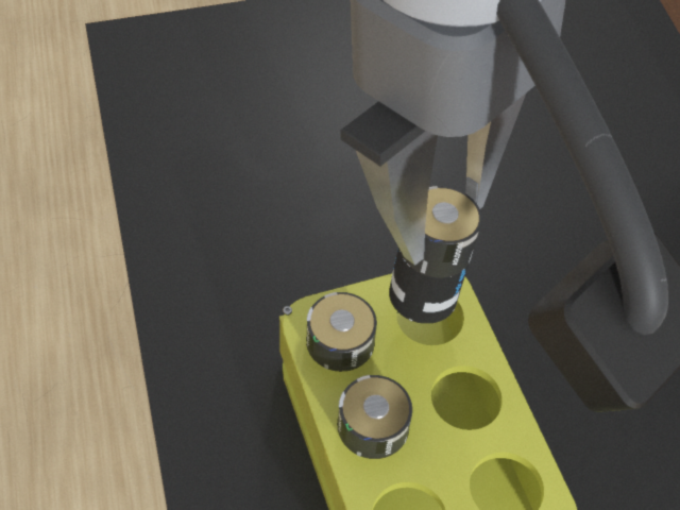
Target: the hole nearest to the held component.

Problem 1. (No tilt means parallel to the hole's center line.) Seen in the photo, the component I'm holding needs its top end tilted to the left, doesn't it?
Yes
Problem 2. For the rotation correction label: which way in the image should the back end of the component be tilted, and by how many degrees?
Left, 2.6°
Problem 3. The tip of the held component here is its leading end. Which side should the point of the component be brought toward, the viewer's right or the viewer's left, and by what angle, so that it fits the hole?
The viewer's right, 2.6°
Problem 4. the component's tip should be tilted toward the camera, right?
no
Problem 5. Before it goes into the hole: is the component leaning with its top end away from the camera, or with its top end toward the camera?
away
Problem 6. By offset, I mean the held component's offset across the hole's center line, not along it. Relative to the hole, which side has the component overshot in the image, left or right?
Left
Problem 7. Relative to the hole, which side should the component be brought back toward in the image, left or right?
Right
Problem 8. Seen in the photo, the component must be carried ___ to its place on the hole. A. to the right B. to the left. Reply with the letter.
A
